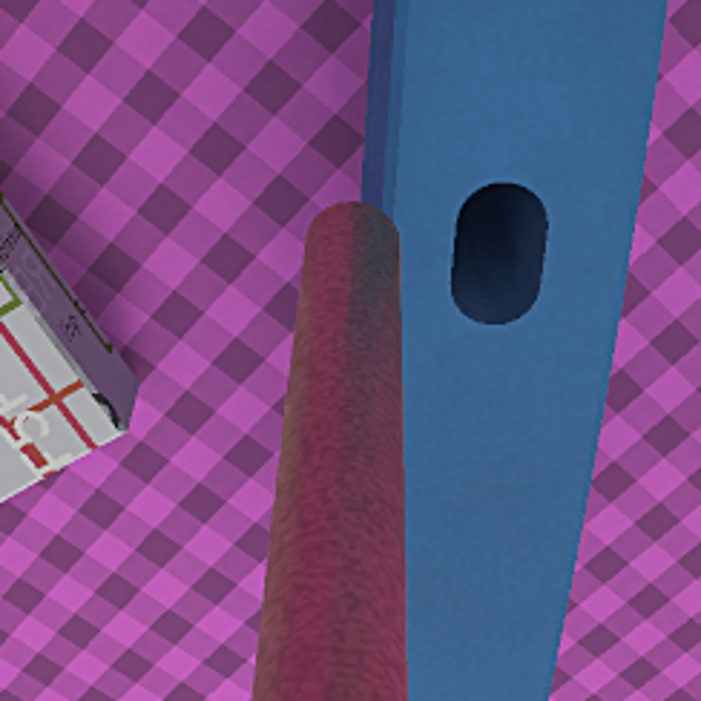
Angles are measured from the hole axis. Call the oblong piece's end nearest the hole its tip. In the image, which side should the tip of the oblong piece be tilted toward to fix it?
Left
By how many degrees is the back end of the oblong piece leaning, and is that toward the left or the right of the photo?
4°, toward the left.
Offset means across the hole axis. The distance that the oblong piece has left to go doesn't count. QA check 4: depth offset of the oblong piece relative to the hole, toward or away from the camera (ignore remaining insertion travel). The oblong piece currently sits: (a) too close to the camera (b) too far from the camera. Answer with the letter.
a
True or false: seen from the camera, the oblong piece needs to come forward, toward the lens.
False
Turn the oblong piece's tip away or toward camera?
away
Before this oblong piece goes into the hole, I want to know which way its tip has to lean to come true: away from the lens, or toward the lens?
Away from the lens
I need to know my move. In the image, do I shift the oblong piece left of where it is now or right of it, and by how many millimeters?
Right of it, 12 mm
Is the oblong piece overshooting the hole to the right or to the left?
left
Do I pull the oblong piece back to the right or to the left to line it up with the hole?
right
